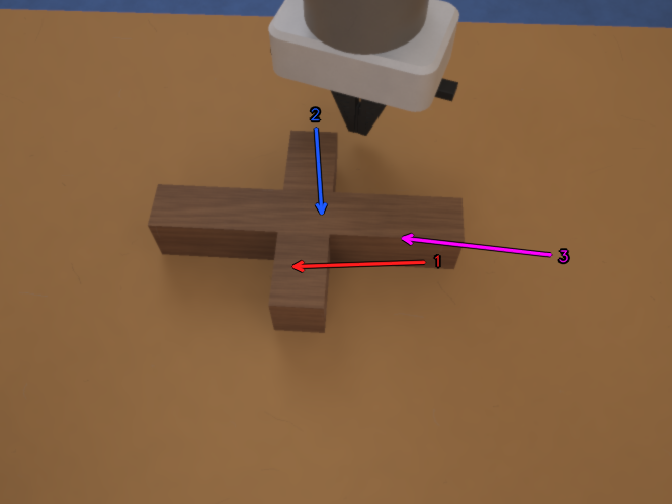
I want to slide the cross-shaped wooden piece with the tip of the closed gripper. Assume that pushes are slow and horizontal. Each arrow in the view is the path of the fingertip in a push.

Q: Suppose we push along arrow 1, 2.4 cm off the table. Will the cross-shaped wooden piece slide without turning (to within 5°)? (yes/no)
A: no

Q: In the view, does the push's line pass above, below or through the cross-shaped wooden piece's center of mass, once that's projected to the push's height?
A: Below it

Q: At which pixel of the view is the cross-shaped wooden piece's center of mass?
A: [307, 227]

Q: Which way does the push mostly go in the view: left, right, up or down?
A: left
